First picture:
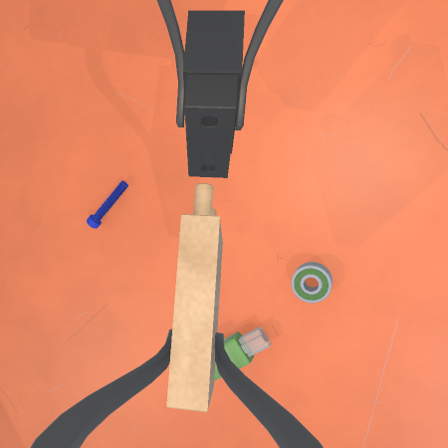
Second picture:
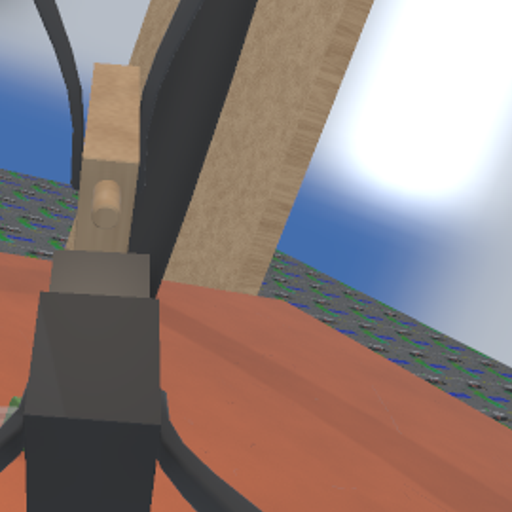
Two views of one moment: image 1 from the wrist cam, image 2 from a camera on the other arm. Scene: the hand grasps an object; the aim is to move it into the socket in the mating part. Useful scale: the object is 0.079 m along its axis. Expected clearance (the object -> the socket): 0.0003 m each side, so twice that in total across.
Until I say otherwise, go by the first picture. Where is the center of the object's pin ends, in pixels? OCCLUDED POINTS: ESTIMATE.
(207, 198)
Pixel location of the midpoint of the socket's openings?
(208, 147)
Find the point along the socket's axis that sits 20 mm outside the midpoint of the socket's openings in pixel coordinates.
(206, 190)
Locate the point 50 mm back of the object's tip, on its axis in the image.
(198, 321)
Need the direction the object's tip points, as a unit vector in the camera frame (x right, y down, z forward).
[0.08, -0.98, 0.15]
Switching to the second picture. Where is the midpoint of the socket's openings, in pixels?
(96, 349)
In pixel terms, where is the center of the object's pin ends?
(97, 286)
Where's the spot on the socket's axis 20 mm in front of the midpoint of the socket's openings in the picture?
(100, 286)
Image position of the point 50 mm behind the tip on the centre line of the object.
(104, 189)
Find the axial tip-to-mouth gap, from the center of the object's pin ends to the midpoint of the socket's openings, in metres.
0.022 m
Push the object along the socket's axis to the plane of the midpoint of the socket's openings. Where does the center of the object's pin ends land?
(93, 356)
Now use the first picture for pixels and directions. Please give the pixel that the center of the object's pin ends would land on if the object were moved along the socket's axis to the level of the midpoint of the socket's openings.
(210, 150)
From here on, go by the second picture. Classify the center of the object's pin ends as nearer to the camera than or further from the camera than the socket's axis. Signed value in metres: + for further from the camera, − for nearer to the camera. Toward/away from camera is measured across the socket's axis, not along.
0.002
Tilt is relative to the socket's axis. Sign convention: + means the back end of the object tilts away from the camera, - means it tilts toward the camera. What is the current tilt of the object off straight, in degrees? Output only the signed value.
+9
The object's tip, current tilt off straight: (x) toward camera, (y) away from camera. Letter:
x
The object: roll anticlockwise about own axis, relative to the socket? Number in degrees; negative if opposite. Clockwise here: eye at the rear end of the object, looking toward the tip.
3
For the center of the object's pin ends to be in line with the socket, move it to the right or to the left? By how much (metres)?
right, 0.001 m
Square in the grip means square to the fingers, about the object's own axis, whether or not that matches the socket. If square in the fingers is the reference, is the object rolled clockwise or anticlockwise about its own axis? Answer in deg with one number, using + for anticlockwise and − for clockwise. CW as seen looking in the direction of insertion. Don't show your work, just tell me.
3
